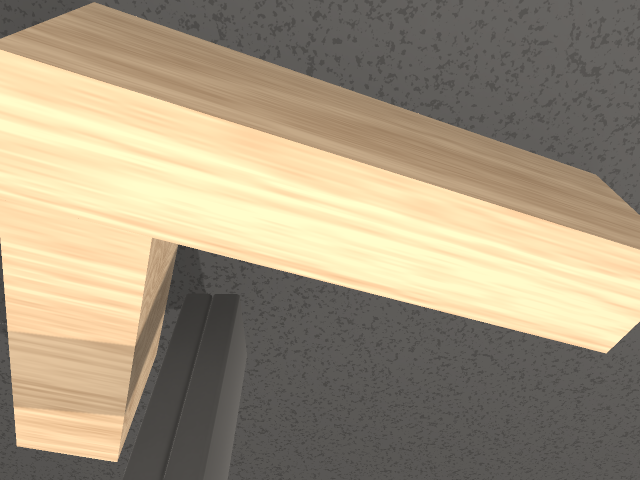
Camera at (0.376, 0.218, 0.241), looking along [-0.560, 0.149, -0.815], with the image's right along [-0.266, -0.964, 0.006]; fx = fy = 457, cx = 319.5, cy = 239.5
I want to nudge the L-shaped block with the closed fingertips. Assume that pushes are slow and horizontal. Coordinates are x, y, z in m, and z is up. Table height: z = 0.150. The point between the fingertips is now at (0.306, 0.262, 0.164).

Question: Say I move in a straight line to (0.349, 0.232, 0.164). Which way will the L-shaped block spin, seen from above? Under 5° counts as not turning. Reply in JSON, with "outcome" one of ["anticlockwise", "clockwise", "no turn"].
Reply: {"outcome": "no turn"}
